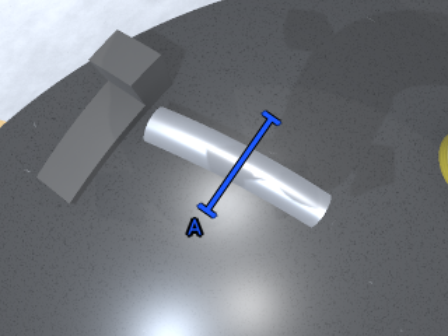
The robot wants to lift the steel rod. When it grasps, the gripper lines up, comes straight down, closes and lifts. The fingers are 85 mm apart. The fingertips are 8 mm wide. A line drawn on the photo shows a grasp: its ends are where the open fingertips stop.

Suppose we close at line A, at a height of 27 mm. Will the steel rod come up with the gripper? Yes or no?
No
